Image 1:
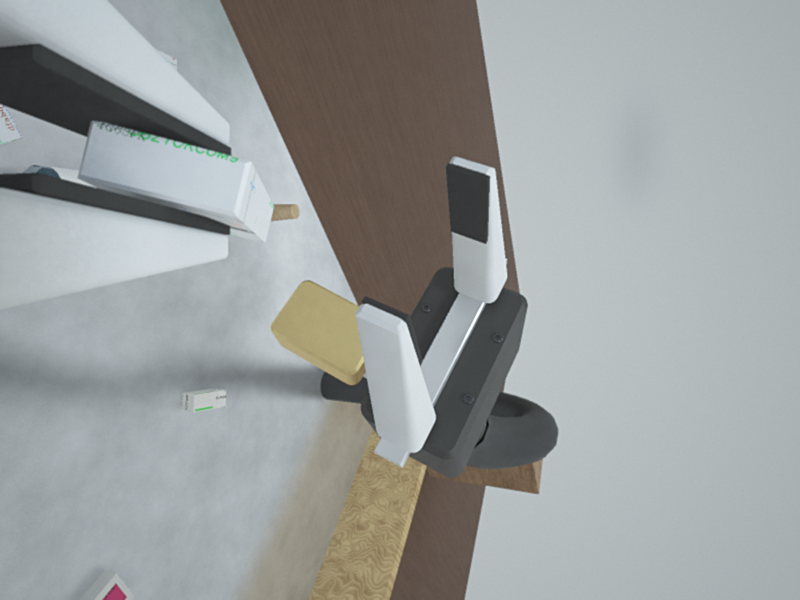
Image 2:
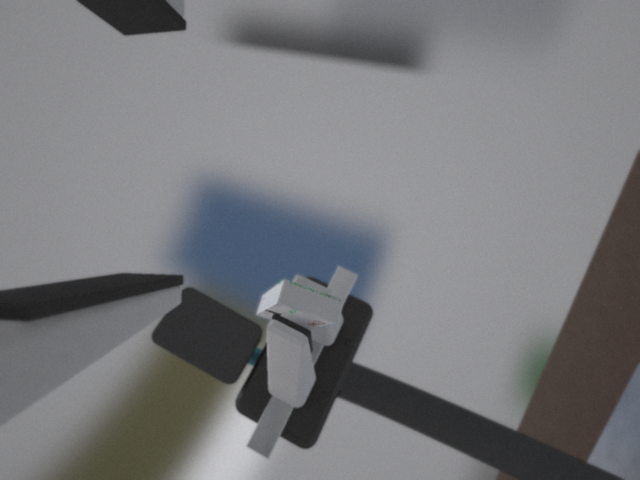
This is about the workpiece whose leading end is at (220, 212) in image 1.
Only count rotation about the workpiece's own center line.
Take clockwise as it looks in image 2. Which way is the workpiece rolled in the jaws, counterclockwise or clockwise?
Counterclockwise
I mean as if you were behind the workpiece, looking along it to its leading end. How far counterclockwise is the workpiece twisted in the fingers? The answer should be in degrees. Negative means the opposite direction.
-12
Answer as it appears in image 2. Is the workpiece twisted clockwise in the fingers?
No
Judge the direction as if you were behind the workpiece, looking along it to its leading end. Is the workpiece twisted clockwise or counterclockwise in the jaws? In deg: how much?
Clockwise, 12 deg
